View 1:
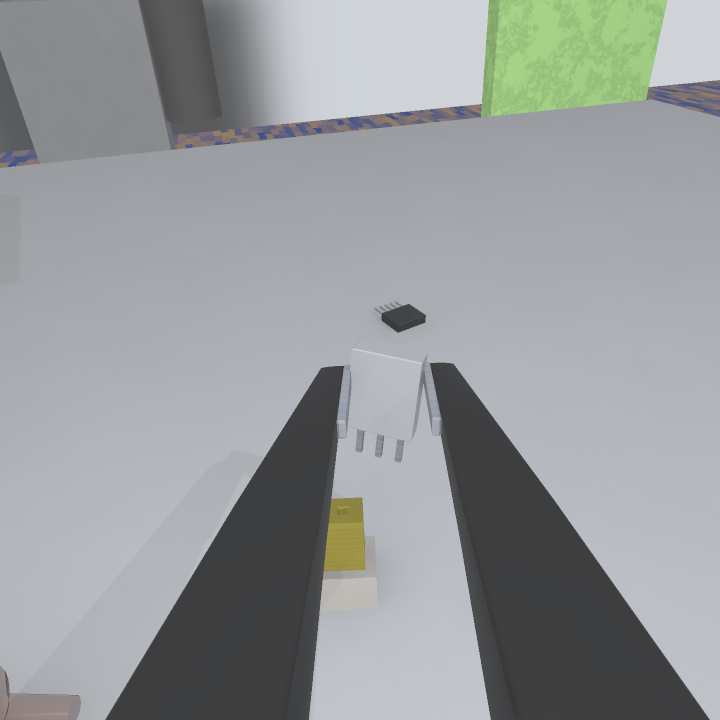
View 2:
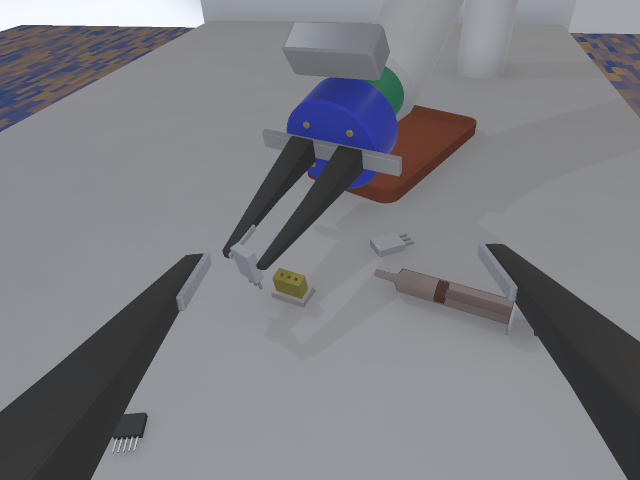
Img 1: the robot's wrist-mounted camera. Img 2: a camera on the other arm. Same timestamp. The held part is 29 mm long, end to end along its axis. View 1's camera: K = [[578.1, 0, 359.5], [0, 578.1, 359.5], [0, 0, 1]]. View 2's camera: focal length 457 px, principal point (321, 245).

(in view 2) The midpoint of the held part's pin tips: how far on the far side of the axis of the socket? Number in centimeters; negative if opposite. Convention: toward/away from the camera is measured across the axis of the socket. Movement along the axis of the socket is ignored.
-0.2
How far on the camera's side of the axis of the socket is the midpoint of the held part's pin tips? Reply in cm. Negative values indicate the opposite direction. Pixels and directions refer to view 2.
+0.2
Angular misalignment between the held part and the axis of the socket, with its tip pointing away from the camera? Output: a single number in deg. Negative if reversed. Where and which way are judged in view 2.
-7.8
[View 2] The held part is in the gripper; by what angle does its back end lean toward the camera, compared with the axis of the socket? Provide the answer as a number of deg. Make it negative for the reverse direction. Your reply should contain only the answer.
-7.8
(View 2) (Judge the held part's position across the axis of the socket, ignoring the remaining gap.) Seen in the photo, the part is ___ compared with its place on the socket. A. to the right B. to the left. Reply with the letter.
B
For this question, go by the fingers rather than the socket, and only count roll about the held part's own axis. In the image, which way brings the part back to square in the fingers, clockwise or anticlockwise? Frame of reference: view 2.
anticlockwise
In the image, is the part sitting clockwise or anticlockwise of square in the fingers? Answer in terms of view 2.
clockwise
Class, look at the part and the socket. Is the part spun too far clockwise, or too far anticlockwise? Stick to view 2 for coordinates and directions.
clockwise
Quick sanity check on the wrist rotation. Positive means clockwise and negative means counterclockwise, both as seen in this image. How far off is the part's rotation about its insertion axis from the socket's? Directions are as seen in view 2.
18.2°
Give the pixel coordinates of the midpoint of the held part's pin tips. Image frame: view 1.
(378, 455)
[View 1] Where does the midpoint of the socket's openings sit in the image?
(320, 511)
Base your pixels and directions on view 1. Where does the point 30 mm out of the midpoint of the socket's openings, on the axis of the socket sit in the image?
(310, 393)
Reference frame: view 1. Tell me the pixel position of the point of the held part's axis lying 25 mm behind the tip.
(388, 367)
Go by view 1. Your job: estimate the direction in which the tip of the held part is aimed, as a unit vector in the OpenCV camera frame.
[-0.07, 0.88, 0.46]
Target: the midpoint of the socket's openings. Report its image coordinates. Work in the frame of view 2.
(288, 276)
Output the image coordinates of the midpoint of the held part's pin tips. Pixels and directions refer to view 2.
(256, 285)
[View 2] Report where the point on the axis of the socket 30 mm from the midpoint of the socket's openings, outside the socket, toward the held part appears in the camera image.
(280, 244)
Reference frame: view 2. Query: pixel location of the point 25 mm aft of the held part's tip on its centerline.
(244, 255)
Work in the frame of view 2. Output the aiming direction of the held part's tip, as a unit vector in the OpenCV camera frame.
[0.19, 0.75, 0.63]
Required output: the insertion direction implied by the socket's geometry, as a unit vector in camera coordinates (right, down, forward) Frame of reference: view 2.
[0.12, 0.68, 0.73]
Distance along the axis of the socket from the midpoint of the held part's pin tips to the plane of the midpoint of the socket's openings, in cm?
0.4 cm
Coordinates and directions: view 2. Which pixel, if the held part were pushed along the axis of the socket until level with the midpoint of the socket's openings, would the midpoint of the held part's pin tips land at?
(257, 289)
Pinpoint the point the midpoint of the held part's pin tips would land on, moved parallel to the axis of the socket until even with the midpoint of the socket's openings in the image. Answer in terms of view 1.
(379, 469)
